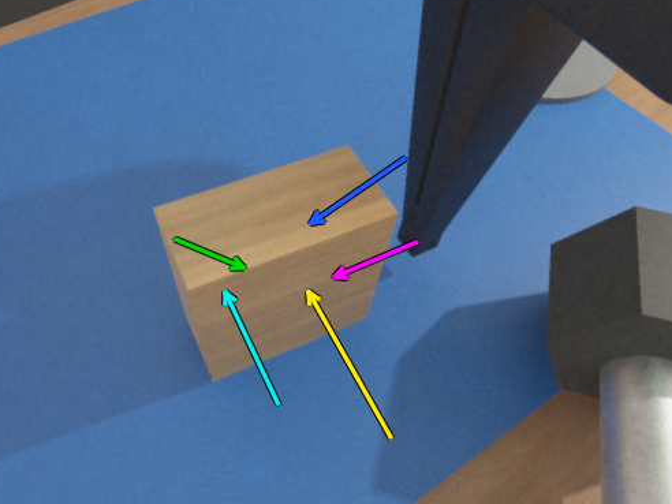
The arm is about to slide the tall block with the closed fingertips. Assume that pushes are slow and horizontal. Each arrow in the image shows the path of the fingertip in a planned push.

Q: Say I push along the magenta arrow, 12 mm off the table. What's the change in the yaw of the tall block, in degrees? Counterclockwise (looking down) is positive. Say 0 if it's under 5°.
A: 0
